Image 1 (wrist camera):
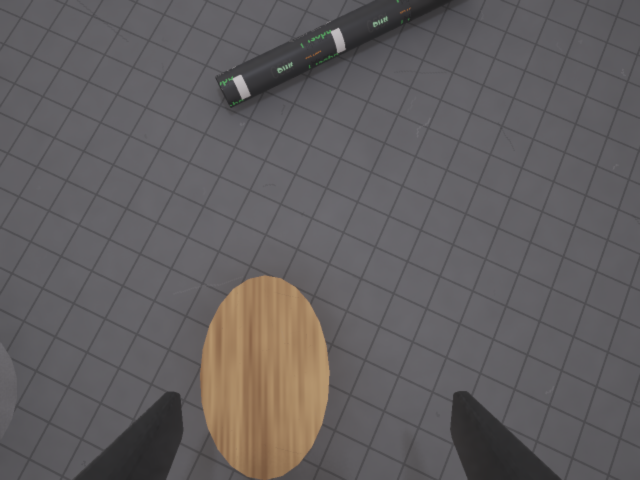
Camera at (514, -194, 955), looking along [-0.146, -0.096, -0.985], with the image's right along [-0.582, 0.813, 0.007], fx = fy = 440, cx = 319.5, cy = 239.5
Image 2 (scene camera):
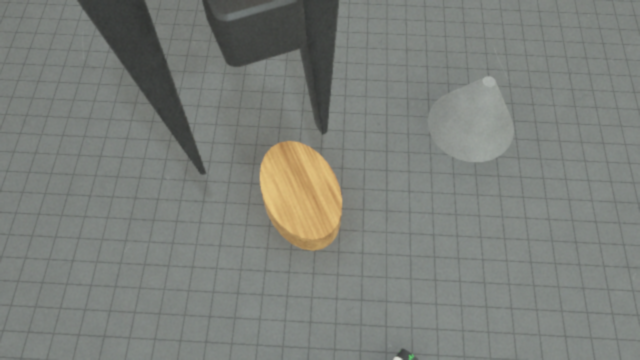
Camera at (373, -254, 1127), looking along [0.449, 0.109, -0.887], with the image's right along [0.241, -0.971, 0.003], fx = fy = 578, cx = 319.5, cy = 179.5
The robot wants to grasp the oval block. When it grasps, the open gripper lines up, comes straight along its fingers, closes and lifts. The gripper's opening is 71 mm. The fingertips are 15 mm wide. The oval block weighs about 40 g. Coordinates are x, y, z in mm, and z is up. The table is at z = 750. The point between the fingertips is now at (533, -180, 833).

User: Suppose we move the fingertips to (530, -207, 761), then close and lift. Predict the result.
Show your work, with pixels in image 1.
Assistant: Open fingertips: (188, 332) and (352, 332)
Their height above the table: 11 mm
Way in: clear.
The fingers overlap it by 15 mm from their tips.
Width at the pads: 51 mm
Once gripped, the pads press on it about 5° from head-on.
Weight: about 40 g
Center of mass: (267, 370)
The pads can hold that.
Answer: It's held firmly, and lifts cleanly.
